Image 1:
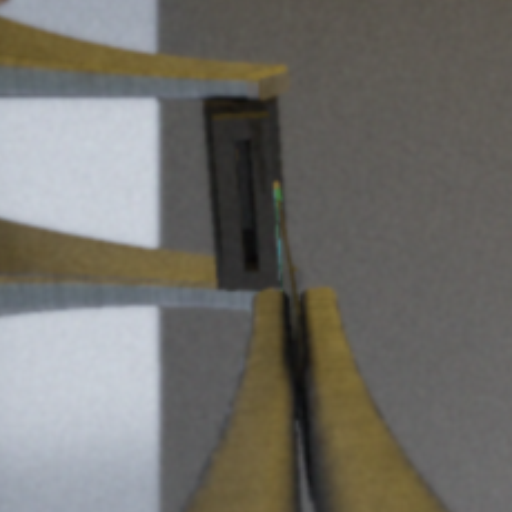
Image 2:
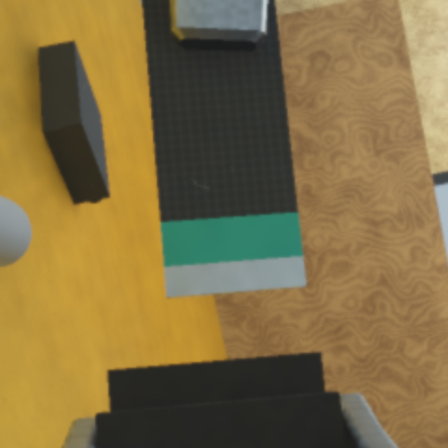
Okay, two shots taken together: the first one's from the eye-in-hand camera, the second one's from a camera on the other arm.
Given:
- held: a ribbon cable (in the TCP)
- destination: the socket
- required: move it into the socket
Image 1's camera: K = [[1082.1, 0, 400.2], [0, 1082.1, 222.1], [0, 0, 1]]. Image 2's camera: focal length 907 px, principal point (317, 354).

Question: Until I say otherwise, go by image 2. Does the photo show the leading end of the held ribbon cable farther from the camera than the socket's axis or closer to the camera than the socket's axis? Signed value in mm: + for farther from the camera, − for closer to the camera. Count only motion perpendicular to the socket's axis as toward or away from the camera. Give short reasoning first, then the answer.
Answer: Image 2: tip at (237, 292), socket at (215, 365)
Image 1: tip at (280, 246), socket at (247, 206)
Let g be the gap along the axis, d the offset away from image 2's camera, and s the offset to the right in image 2
s ≈ 3.4 mm
In image 2 it looks 9.2 mm out along the axis: 0.99 g - 0.14 d = 9.2
In image 1 it looks 4.6 mm across the axis (right is positive): 1.0 d + 0.08 s = 4.6
Solving: g = 9.9 mm, d = 4.3 mm
Answer: +4.3
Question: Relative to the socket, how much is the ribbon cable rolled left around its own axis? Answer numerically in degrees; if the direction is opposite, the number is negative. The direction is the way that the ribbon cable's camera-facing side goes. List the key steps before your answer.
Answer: Across its tip, its midline runs from (167, 297) to (305, 286)
Matched to the socket, that would run from (167, 297) to (305, 286)
So it's rolled about 0°
Answer: 0
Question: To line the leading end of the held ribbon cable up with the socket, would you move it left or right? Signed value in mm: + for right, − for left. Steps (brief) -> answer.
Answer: Tip at (237, 292), socket at (215, 365)
Gap along the axis ≈ 9.9 mm
Pushed straight in, it lands at (243, 367)
Its miss has a component of 27.6 px right
Scale that way ≈ 8.04 px/mm
Offset = 27.6 / 8.04 = 3.4 mm
Answer: -3.4
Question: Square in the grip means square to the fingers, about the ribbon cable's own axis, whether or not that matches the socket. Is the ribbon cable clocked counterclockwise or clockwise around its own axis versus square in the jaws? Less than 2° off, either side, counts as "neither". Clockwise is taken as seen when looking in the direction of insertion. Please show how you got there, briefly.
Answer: Across its tip, its midline runs from (167, 297) to (305, 286)
Square in the fingers, that would run from (167, 297) to (305, 286)
So it's rolled about 0°
Answer: neither
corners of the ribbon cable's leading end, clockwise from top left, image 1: (273, 182), (278, 182), (287, 308), (281, 309)
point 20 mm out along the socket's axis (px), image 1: (246, 244)
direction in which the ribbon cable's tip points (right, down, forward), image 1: [-0.15, -0.25, 0.96]
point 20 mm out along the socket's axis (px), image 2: (202, 208)
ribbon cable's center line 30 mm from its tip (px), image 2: (216, 76)
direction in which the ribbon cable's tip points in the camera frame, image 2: [0.11, 0.98, -0.16]
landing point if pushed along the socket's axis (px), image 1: (278, 227)
